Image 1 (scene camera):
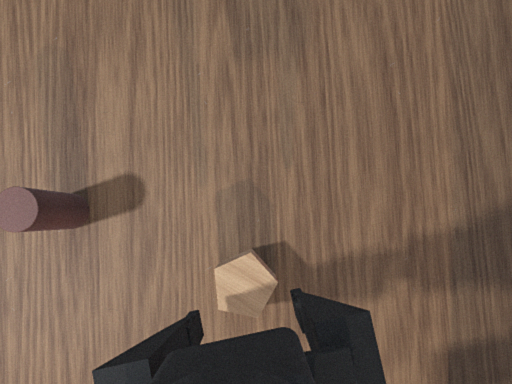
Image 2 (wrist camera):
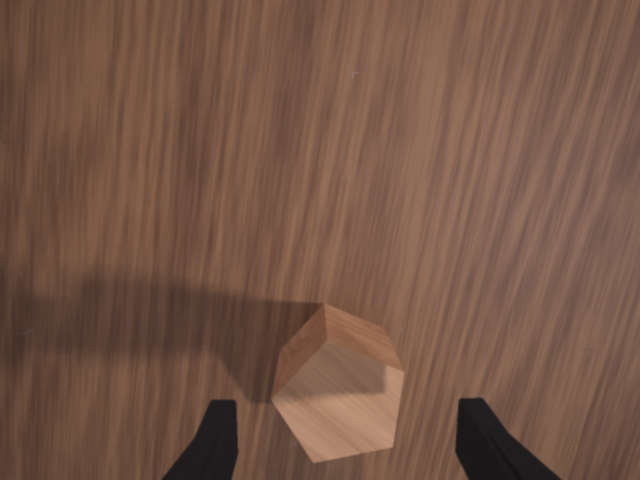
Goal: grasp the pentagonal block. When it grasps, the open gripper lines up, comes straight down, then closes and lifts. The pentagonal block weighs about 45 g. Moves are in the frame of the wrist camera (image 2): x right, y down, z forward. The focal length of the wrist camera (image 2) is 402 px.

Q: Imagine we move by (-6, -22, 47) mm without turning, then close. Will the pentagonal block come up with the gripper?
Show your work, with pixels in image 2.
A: Open fingertips: (246, 322) and (404, 321)
Their height above the table: 24 mm
Way in: clear.
The fingers overlap it by 18 mm from their tips.
They only catch its edge, so the first finger pushes it aside.
Answer: No.

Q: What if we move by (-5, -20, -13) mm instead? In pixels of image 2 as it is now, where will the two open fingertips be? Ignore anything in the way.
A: (207, 376) and (453, 374)

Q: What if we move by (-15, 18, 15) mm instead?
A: (203, 460) and (397, 458)

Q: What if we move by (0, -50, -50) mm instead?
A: (180, 275) and (550, 274)
